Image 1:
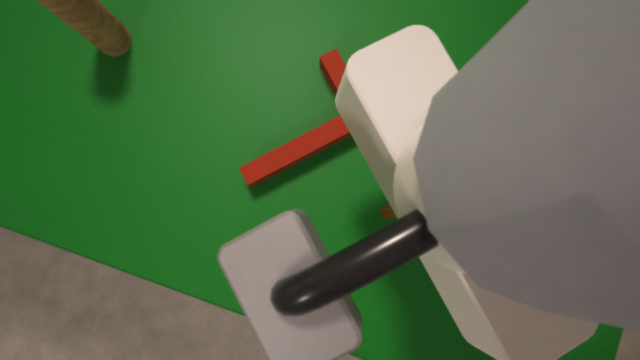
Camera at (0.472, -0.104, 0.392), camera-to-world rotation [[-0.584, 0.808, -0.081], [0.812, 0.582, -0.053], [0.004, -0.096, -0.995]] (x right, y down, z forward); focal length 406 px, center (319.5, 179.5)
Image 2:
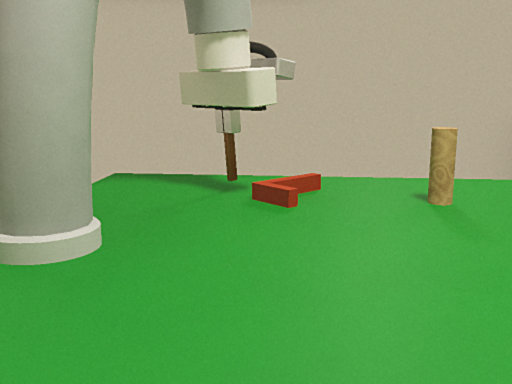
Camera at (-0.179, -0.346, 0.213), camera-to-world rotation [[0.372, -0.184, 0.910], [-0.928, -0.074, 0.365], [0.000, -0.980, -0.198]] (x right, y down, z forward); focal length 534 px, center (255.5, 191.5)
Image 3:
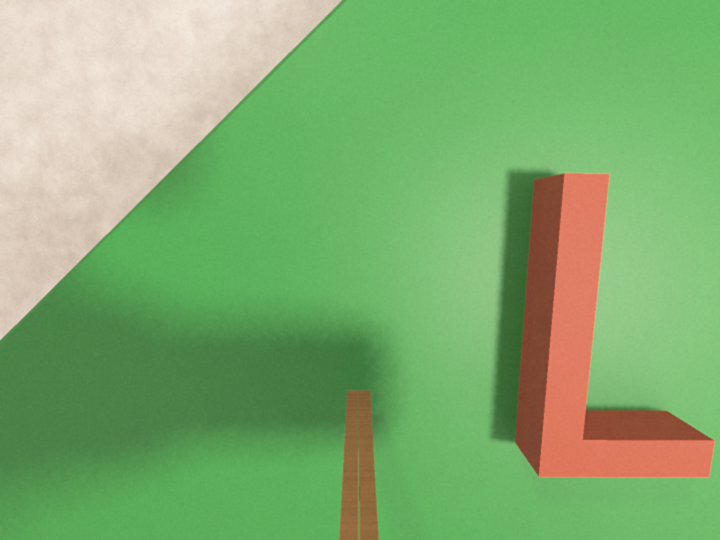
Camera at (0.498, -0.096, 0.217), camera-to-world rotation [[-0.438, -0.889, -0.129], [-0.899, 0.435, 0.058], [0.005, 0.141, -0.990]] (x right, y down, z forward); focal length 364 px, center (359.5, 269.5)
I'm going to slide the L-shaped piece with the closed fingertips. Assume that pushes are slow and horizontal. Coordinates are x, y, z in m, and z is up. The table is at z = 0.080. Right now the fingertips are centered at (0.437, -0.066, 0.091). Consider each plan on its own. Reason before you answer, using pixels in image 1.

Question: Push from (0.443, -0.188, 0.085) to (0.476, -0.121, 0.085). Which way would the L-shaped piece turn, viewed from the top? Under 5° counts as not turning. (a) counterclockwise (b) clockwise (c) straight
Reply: Center of mass: (318, 126)
Path: (252, 124) to (297, 210)
Looking along the push, its line passes 0.044 m right of the center of mass.
Pushing on the right turns it counterclockwise.
Answer: a

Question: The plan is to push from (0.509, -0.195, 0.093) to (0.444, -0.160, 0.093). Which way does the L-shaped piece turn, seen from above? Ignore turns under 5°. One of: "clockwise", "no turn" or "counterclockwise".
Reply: Center of mass: (318, 126)
Path: (189, 187) to (278, 145)
Looking along the push, its line passes 0.001 m right of the center of mass.
That leaves almost no lever to turn it.
Answer: no turn

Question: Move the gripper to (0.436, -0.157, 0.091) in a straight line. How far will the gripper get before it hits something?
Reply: Path of the gripper's tip: (387, 211) to (288, 139)
Height above the table: 0.011 m to 0.011 m
After 0.067 m, a finger hits the L-shaped piece at (318, 147).
Answer: About 0.067 m
